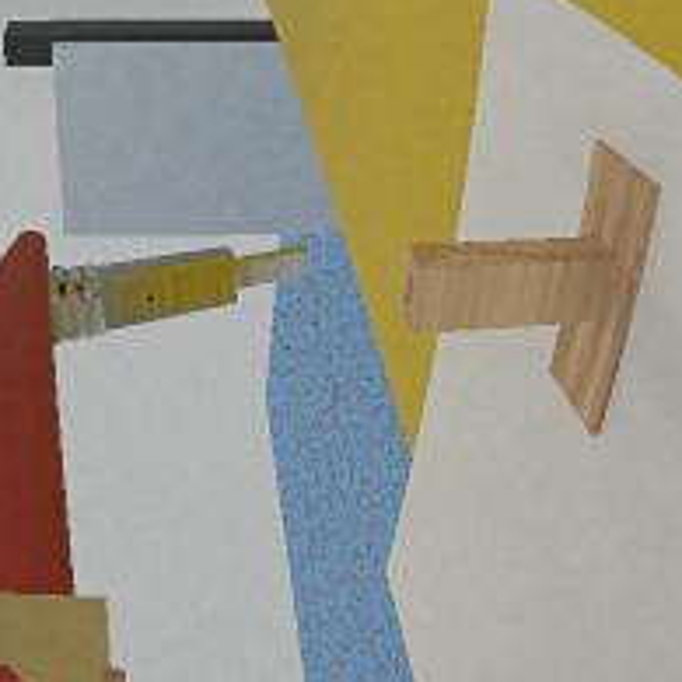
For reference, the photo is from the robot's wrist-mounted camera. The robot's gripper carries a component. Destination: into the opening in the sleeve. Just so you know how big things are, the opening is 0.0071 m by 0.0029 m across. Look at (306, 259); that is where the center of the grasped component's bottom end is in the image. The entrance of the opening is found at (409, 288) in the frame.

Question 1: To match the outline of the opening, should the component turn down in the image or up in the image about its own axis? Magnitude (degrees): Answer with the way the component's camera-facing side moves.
Unclear from this view: somewhere between 30° up and 18° down. I'd look again from closer, or from another side.

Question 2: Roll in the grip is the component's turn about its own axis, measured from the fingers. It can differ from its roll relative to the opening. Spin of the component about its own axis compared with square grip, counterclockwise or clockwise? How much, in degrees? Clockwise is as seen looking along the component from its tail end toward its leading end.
Can't tell exactly from this view: somewhere between 17° clockwise and 32° counterclockwise. A closer look or another angle would help.

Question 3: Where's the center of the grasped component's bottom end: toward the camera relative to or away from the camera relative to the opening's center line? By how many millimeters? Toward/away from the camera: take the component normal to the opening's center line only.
Hard to tell from this view: somewhere between 17.0 mm toward and 5.0 mm toward. I'd look again from closer, or from another side.

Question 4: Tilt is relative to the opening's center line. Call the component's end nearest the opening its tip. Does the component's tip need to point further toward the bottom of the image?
Yes

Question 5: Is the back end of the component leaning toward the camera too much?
Yes

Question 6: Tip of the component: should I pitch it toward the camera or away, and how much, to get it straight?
Toward, 10°

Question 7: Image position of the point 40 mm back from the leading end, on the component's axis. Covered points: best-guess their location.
(112, 296)

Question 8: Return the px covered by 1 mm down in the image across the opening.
4.6

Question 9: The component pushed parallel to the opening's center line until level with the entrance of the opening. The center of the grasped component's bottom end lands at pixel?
(421, 256)

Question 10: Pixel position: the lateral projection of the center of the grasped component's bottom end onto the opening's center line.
(299, 292)
